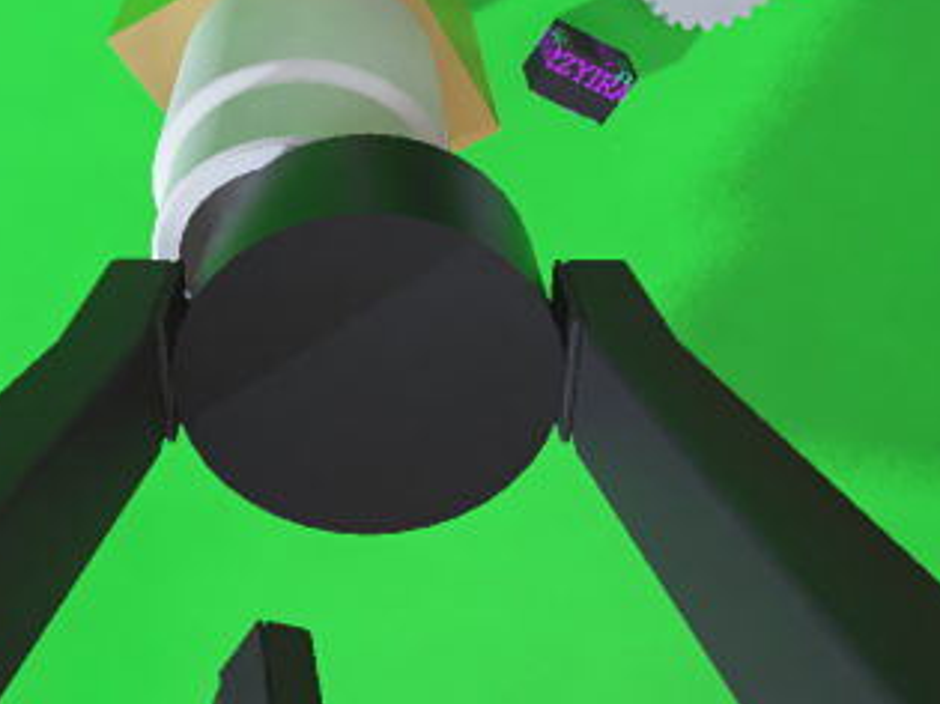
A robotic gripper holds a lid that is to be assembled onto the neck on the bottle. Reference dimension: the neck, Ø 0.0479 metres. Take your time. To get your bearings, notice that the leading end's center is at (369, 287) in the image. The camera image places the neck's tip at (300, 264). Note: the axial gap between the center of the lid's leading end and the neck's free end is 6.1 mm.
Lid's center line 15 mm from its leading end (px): (368, 341)
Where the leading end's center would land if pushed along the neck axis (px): (368, 263)
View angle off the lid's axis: 31°
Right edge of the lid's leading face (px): (535, 290)
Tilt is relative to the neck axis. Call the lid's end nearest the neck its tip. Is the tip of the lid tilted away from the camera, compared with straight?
Yes
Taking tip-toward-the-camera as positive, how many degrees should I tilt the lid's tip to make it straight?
9 degrees
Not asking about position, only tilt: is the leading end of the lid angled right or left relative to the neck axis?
Right
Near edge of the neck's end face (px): (299, 145)
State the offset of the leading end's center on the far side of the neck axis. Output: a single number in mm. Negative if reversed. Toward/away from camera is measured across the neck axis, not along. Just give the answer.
-0.5
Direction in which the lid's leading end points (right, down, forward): [-0.01, -0.43, 0.90]
